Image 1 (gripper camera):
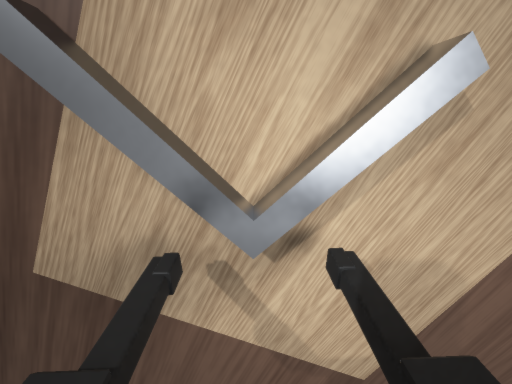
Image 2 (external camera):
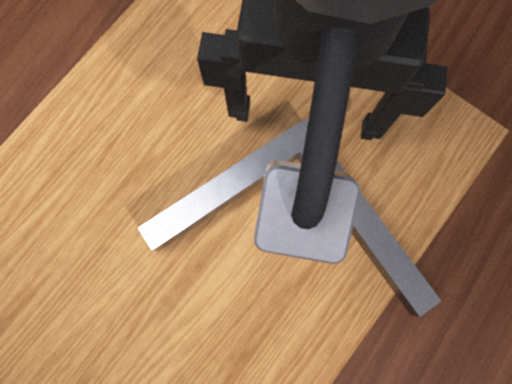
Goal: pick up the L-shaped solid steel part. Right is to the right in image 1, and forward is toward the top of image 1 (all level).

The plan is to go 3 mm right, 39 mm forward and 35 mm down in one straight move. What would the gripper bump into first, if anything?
The L-shaped solid steel part
